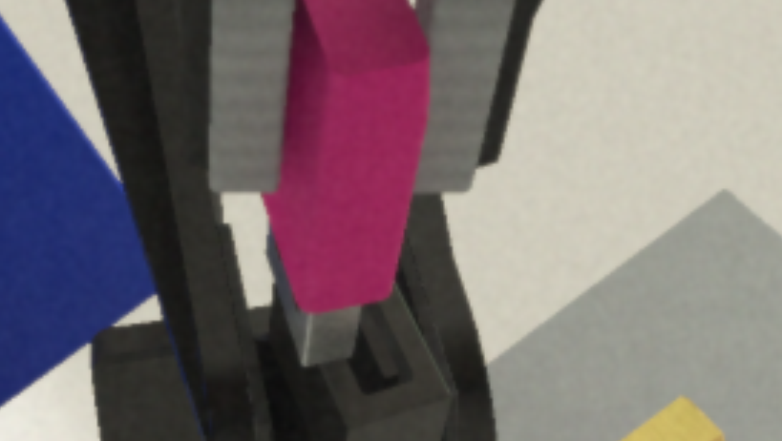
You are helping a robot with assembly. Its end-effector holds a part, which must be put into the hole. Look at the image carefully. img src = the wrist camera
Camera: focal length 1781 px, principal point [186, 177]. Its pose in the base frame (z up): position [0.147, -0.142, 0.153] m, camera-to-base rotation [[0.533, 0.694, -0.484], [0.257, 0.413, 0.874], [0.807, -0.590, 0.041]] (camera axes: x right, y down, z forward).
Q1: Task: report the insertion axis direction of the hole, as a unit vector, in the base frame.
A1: [0.00, 0.95, -0.31]

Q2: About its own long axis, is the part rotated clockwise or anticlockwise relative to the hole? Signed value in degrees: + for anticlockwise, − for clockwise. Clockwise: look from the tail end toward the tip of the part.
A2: -5.6

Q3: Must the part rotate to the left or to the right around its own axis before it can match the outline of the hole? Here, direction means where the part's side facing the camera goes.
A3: right

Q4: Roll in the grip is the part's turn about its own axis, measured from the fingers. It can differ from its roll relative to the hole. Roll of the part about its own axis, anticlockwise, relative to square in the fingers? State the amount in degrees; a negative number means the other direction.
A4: 14.2

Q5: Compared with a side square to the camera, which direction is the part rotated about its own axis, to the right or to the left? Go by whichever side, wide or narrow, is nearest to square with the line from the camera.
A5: right

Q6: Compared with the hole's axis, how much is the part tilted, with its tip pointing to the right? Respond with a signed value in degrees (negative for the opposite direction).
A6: -0.5

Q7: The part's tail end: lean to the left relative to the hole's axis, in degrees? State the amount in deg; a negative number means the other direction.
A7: -0.5

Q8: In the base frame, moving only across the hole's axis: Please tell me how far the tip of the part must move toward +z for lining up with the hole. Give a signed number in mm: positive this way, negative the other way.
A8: 3

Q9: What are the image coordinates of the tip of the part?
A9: [307, 304]

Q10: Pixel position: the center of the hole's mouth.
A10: [361, 328]

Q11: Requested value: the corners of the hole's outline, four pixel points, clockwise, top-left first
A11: [308, 279], [359, 264], [416, 379], [363, 396]

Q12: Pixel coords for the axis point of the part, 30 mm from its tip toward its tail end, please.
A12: [337, 89]

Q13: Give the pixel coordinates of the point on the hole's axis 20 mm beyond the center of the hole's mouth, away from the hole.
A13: [384, 199]

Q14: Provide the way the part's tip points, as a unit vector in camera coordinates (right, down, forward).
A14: [-0.02, 0.58, 0.82]

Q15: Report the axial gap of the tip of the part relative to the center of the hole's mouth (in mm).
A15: 3 mm

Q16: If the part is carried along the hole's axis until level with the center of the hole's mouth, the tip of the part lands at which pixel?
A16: [306, 320]
